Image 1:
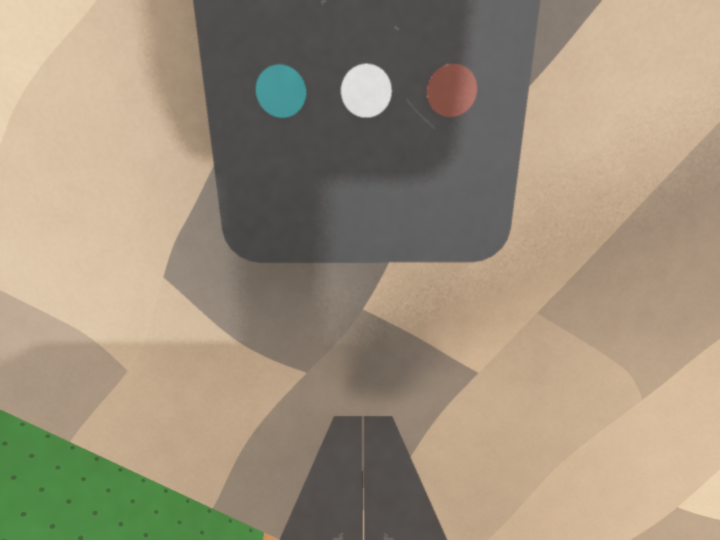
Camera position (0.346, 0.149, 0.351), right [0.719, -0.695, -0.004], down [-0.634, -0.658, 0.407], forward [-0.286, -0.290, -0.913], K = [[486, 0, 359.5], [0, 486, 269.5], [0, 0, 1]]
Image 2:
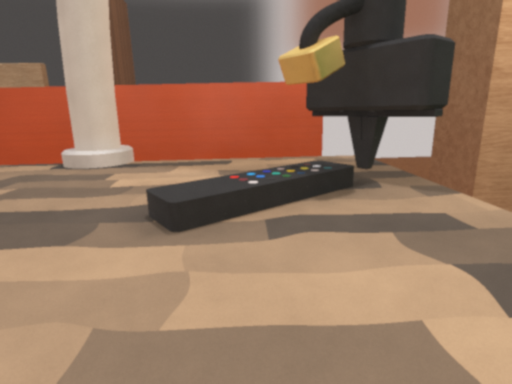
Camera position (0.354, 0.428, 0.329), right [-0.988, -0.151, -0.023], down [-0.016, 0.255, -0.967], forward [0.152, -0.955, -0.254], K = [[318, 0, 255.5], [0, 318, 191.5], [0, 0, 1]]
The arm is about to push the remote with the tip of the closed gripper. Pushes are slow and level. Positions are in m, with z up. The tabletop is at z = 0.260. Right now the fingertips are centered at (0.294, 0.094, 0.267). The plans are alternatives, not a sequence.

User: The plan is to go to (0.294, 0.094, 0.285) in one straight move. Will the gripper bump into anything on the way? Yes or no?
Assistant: No

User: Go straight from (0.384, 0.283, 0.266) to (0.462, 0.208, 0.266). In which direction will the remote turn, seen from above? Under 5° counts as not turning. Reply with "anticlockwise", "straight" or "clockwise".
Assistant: clockwise

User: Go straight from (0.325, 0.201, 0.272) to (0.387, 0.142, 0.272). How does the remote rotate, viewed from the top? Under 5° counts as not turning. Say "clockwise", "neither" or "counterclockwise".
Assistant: counterclockwise

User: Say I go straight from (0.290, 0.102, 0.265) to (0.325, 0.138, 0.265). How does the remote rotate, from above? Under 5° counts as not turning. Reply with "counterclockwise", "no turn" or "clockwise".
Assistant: no turn

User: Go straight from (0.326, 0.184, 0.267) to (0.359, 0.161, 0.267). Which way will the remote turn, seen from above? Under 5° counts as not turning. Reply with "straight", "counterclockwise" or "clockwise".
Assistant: counterclockwise

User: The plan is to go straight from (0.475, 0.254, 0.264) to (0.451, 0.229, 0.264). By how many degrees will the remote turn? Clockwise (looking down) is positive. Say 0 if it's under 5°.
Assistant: 0

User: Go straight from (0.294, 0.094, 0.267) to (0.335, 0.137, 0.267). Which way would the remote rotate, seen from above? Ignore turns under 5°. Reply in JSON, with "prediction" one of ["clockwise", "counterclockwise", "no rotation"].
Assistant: {"prediction": "no rotation"}

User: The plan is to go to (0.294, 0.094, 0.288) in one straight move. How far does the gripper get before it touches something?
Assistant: All the way

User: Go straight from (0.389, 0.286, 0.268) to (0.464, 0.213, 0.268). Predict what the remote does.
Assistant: It slides, and turns clockwise by about 35° (seen from above).

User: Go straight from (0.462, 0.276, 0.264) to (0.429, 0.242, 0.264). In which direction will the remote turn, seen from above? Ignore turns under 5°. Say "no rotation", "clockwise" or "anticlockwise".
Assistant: no rotation

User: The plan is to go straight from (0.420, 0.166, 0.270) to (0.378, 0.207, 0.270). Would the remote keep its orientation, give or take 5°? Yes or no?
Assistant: No

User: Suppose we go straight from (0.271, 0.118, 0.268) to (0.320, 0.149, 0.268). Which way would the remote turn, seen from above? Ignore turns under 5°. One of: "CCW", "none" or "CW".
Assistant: none

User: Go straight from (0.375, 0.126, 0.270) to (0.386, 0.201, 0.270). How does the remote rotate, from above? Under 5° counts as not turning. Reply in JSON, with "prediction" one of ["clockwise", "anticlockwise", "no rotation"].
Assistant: {"prediction": "clockwise"}

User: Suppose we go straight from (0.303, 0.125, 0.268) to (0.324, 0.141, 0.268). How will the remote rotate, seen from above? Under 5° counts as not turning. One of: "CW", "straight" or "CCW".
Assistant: straight

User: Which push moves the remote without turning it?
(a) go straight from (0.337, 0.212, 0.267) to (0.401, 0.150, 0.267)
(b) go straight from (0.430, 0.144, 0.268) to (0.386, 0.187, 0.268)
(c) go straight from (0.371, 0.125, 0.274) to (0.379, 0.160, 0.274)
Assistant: (b)
